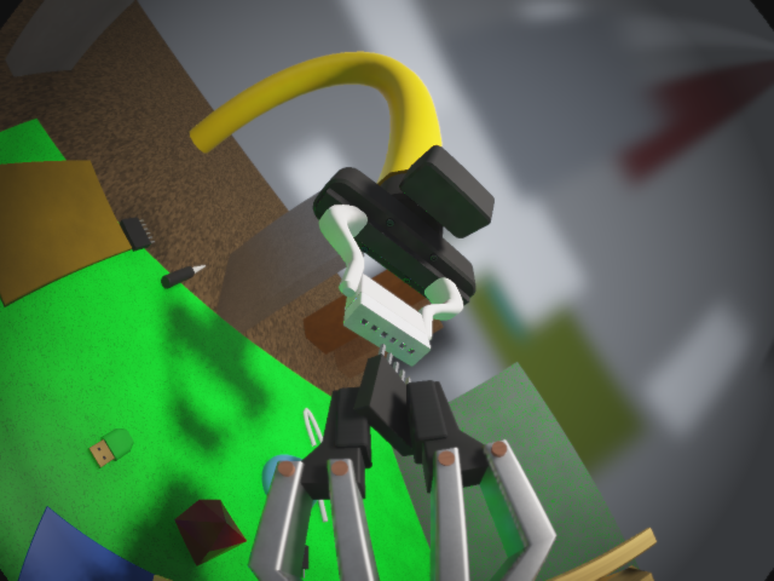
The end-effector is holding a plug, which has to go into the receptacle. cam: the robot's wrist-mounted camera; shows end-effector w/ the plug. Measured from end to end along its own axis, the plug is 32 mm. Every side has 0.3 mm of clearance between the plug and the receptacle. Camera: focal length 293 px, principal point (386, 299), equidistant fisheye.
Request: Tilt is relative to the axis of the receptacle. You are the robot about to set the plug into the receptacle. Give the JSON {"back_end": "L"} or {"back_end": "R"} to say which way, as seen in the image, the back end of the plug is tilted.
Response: {"back_end": "L"}
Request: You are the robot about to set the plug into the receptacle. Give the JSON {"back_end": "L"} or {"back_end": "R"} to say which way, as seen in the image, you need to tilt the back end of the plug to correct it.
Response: {"back_end": "R"}
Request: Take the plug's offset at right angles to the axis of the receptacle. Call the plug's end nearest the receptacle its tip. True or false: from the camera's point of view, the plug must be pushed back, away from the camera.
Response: False
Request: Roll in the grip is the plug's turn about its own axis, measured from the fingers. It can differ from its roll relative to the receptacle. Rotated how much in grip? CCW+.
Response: +28°
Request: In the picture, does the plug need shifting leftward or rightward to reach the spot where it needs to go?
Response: It needs shifting leftward.
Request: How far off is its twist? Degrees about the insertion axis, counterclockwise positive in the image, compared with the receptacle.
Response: -20
